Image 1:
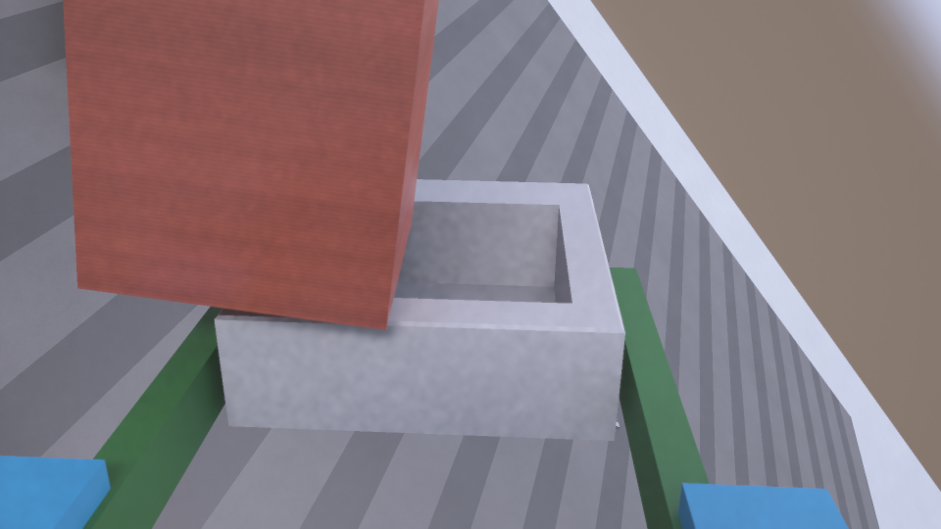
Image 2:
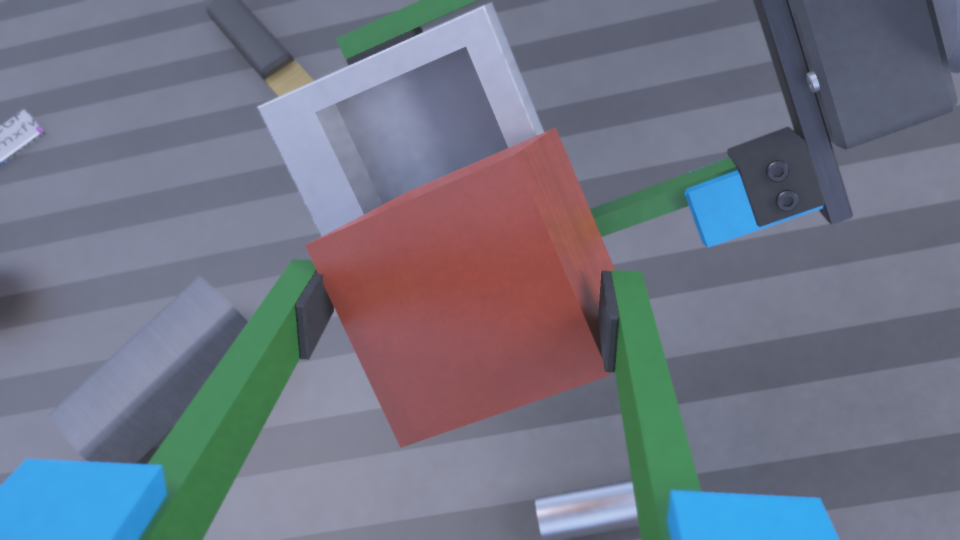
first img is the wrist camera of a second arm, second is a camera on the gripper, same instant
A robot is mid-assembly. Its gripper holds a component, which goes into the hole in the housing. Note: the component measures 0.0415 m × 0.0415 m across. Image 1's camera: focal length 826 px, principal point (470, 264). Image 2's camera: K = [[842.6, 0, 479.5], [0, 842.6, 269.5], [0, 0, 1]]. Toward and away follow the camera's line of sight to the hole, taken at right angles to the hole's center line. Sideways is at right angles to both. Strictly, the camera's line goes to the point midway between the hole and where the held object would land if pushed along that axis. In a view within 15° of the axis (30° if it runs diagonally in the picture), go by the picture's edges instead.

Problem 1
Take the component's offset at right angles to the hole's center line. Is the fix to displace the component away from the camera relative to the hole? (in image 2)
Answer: No

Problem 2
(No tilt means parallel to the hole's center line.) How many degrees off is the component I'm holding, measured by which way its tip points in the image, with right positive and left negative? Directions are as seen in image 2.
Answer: 7°

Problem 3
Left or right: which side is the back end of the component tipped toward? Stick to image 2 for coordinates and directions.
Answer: Left

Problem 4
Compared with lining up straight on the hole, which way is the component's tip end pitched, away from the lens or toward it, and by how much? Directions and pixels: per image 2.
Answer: Away from the lens, 4°

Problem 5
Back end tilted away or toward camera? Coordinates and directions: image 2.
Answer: toward

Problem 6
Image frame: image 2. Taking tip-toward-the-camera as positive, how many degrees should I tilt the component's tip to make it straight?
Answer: 4 degrees

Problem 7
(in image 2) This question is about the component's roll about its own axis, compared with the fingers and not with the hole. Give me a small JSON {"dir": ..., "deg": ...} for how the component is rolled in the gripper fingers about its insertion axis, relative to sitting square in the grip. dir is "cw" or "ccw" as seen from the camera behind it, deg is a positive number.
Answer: {"dir": "ccw", "deg": 25}

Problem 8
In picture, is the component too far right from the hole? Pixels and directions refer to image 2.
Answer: Yes

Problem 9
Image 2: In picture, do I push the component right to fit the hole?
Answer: No

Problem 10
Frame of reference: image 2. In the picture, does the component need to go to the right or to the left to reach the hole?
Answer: It needs to go to the left.

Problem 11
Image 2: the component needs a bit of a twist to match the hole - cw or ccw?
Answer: cw

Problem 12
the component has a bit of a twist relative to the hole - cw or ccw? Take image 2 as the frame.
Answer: ccw

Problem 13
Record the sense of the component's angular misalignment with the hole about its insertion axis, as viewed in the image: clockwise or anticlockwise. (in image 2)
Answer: anticlockwise
